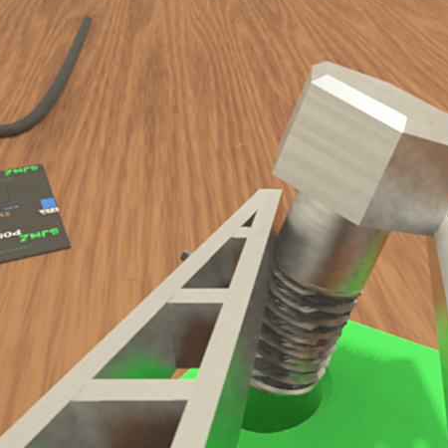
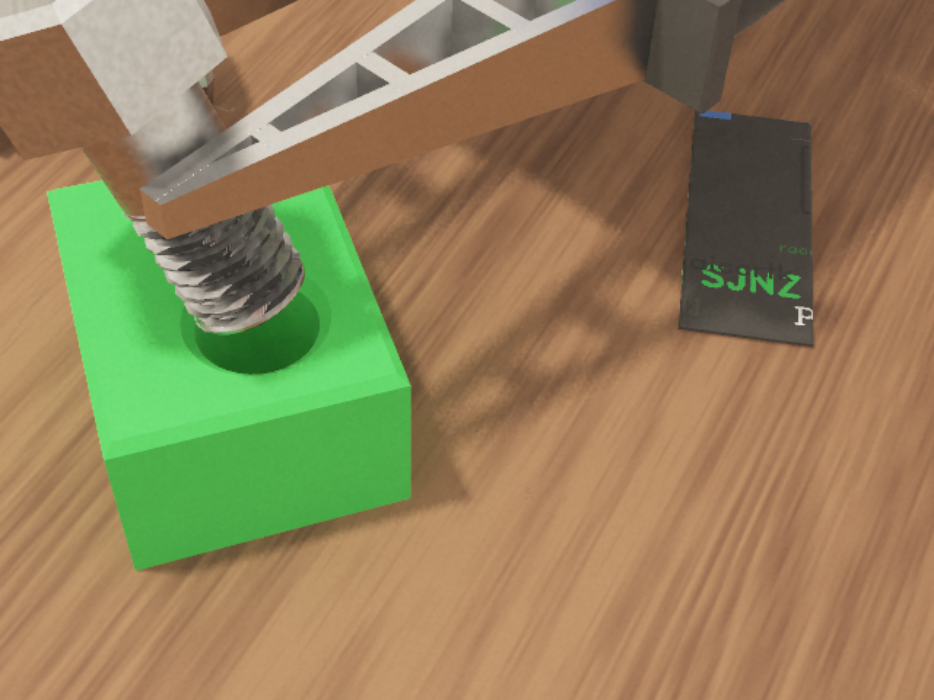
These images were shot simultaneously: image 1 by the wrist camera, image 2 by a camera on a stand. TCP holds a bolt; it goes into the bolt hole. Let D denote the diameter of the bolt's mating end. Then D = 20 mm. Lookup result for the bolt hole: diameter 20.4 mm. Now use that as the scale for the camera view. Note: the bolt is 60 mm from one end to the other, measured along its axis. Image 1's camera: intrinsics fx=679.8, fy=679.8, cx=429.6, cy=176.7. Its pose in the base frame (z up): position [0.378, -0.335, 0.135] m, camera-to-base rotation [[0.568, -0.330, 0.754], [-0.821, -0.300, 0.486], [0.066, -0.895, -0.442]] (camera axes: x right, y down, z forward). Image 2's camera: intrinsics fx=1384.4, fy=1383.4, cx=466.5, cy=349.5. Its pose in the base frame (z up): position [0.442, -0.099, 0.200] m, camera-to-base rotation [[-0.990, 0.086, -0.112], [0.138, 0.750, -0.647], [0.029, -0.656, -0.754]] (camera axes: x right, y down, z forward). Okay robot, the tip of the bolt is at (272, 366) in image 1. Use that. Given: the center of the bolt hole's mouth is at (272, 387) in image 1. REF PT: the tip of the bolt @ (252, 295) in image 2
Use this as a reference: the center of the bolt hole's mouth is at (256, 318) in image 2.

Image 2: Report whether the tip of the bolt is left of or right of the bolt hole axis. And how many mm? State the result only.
left, 0.2 mm
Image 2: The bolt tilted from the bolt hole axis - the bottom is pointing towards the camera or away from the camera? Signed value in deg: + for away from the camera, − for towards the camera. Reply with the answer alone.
-13.2
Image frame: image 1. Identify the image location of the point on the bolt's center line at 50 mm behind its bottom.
(373, 147)
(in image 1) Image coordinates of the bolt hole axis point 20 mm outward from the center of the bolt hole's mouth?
(269, 308)
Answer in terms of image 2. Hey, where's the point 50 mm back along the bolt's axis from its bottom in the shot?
(87, 28)
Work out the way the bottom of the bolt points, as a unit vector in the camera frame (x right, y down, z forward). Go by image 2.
[0.36, 0.71, 0.60]
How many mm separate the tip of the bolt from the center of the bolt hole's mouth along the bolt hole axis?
5.4 mm
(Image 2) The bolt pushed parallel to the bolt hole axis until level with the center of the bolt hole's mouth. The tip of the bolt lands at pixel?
(255, 318)
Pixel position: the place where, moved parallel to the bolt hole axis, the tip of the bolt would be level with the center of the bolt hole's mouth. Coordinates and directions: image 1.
(273, 387)
